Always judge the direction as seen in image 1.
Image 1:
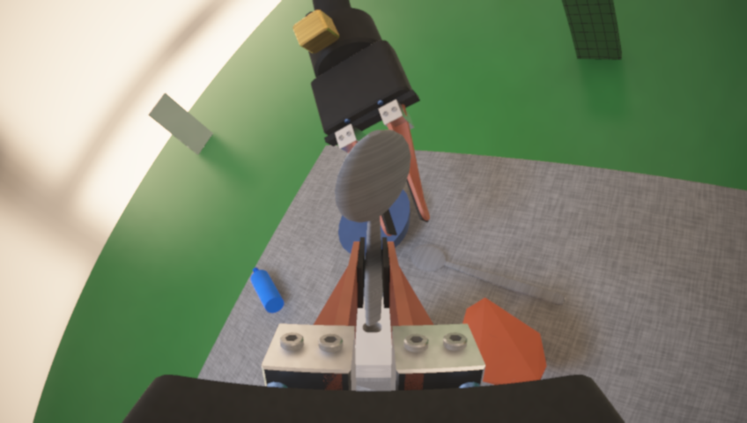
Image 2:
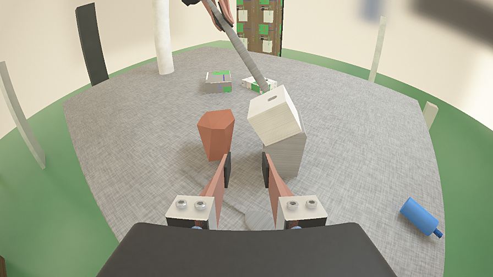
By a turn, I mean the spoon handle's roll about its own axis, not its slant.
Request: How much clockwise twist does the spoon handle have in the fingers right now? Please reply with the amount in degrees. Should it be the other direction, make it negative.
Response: -31
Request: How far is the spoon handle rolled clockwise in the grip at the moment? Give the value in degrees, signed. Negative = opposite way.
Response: -31
